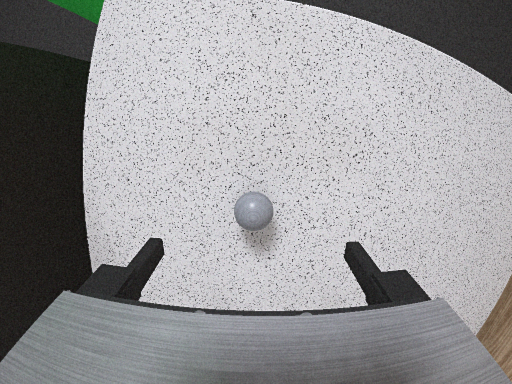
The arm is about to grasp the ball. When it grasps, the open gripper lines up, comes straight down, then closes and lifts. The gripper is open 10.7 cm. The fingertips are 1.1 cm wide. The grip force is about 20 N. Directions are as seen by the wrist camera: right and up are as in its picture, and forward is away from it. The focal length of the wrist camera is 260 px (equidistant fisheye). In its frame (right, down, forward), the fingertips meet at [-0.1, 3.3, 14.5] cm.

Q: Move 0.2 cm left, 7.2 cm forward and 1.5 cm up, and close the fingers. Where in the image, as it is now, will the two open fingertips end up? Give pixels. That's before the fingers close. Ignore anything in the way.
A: [190, 212] and [315, 214]

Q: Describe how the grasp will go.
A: It's held firmly, and lifts cleanly.
